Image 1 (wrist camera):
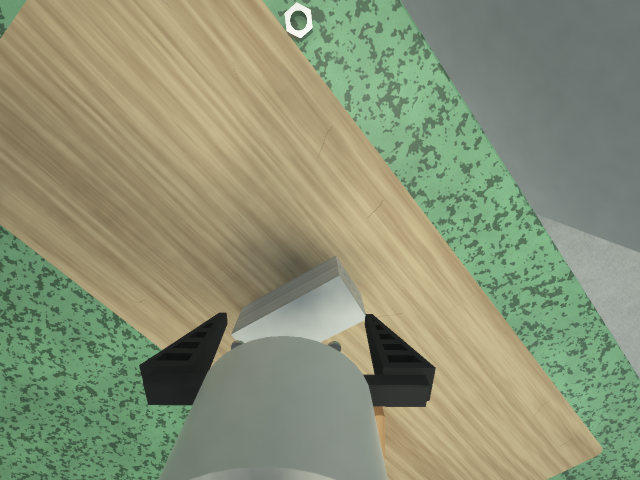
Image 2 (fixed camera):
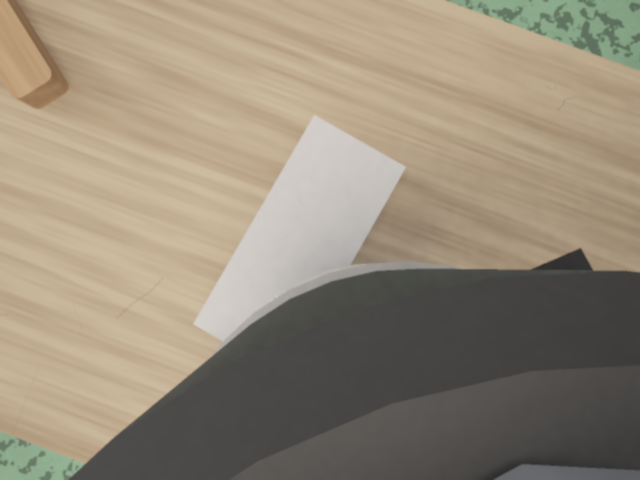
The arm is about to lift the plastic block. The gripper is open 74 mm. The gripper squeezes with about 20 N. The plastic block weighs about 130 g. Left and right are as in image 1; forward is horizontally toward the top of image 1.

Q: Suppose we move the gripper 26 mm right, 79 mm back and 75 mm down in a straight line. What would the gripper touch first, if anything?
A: The plastic block
